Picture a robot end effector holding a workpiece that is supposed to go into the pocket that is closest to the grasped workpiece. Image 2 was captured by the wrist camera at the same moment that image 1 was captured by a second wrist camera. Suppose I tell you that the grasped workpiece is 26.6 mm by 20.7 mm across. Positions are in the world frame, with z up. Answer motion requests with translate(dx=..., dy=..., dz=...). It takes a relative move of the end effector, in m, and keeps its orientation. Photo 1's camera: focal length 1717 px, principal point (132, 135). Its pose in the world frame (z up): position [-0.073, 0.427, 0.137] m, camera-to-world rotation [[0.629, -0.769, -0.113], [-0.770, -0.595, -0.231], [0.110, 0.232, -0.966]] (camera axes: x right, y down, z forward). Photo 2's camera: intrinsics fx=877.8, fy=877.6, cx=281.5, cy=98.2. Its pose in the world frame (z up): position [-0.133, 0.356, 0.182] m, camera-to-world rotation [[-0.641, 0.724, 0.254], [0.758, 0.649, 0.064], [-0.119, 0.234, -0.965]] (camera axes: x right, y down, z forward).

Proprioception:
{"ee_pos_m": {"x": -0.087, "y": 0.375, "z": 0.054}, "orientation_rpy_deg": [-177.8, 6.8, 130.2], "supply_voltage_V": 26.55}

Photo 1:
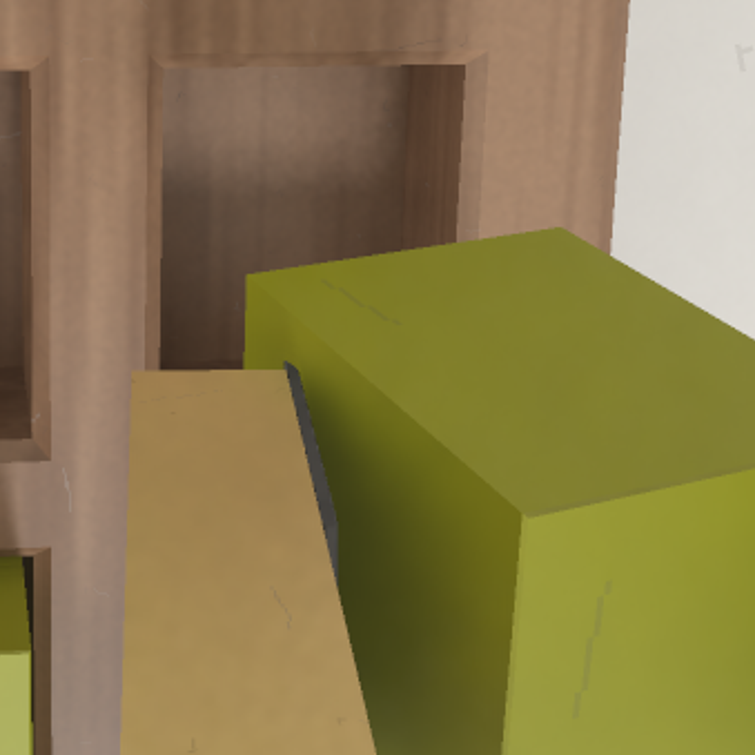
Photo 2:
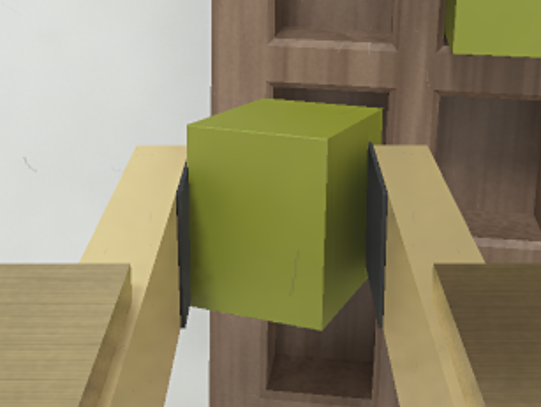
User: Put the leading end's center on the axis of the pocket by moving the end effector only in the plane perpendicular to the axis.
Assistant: translate(dx=0.004, dy=0.003, dz=0.000)
